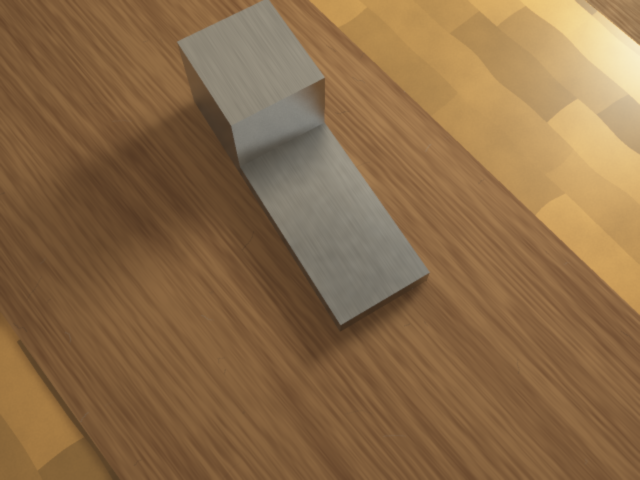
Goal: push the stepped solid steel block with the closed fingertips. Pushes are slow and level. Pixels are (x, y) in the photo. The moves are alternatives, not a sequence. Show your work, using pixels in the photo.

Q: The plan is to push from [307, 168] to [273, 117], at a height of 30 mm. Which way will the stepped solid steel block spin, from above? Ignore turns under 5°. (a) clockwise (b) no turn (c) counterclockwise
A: Center of mass: [276, 127]
Looking along the push, its line passes 1 mm left of the center of mass.
That leaves almost no lever to turn it.
Answer: b

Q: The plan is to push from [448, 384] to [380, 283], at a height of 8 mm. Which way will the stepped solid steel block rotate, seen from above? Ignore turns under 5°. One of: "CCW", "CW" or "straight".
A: Center of mass: [276, 127]
Looking along the push, its line passes 3 mm right of the center of mass.
That leaves almost no lever to turn it.
Answer: straight
